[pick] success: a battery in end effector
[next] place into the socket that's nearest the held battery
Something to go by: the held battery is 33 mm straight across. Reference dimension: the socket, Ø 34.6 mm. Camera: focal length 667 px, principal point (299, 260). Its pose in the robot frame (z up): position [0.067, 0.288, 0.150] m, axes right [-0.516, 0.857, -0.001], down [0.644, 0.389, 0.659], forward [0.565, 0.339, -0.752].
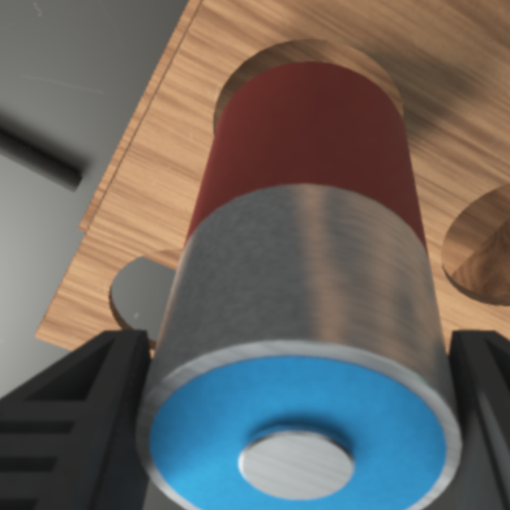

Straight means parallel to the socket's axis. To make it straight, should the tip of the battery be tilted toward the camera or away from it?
The tip should be tilted 2° toward the camera.
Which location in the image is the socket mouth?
(309, 132)
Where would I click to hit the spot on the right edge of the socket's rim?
(405, 129)
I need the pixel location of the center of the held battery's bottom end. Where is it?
(310, 153)
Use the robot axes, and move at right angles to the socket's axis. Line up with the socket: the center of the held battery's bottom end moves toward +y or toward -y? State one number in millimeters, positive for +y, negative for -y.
0
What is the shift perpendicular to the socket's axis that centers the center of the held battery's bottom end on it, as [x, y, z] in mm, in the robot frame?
[0.2, -0.1, 0.0]
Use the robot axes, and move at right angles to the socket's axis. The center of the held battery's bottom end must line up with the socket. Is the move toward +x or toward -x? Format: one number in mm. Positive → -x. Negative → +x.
0
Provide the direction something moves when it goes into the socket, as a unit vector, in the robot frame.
[0.00, 0.00, -1.00]
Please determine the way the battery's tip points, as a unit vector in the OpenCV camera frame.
[0.03, -0.63, 0.78]
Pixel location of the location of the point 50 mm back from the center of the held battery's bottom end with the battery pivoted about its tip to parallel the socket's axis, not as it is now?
(315, 386)
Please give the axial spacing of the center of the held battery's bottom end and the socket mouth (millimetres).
7 mm
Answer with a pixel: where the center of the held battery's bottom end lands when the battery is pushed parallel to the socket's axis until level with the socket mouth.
(310, 131)
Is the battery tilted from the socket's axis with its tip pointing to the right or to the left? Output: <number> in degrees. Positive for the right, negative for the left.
2
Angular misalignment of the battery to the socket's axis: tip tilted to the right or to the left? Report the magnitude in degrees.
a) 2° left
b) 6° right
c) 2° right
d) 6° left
c
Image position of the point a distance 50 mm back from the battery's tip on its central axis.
(300, 374)
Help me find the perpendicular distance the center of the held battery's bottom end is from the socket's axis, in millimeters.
0 mm
